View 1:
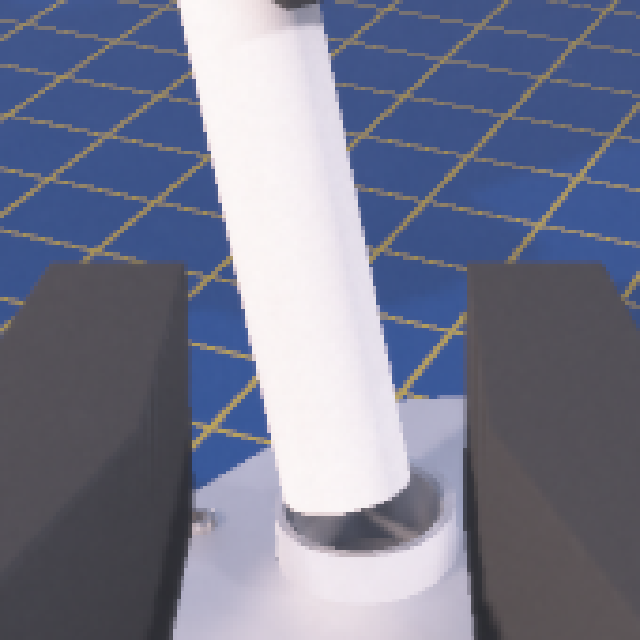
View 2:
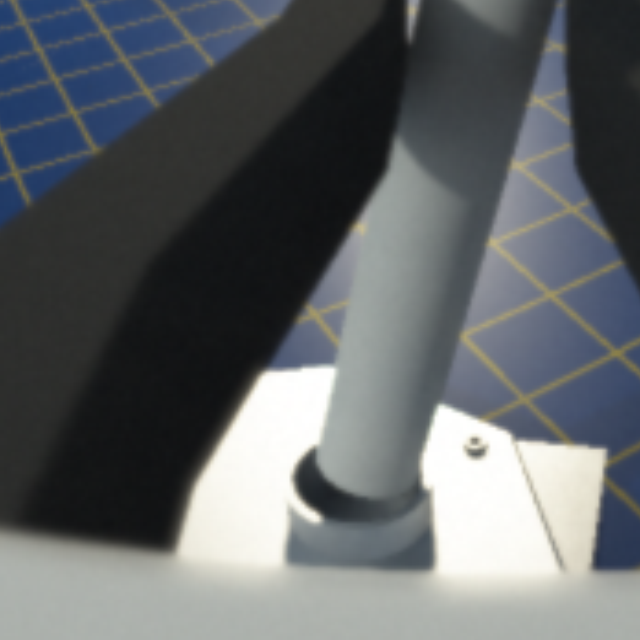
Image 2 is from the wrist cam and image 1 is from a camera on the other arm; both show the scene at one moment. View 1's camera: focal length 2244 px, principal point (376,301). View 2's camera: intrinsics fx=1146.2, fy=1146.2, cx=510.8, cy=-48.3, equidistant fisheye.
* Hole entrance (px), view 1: (364,502)
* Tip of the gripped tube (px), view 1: (347,486)
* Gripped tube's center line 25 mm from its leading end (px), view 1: (311,309)
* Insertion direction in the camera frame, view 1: [0.05, 0.86, 0.50]
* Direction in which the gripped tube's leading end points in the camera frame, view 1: [0.18, 0.93, 0.31]
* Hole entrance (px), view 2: (357,475)
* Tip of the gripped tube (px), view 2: (368,459)
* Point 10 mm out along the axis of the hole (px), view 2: (352,430)
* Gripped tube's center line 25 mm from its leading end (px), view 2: (398,344)
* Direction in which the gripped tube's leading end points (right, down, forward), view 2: [-0.24, 0.92, 0.31]
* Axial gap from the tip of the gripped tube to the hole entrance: 2 mm
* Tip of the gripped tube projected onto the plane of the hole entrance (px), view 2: (369,469)
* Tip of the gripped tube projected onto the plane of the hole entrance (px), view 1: (348,500)
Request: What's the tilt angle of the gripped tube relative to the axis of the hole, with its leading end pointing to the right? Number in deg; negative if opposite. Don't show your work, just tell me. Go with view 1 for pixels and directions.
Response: +7
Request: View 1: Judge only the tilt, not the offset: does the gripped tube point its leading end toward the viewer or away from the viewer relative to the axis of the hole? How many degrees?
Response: Toward, 12 degrees
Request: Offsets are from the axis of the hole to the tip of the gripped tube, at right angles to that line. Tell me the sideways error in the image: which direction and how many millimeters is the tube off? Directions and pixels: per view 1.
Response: Left, 2 mm
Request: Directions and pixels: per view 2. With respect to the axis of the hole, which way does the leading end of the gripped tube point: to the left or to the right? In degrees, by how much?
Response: Left, 14 degrees
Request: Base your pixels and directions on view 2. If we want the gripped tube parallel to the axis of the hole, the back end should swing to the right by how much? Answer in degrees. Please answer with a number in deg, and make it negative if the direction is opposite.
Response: -14
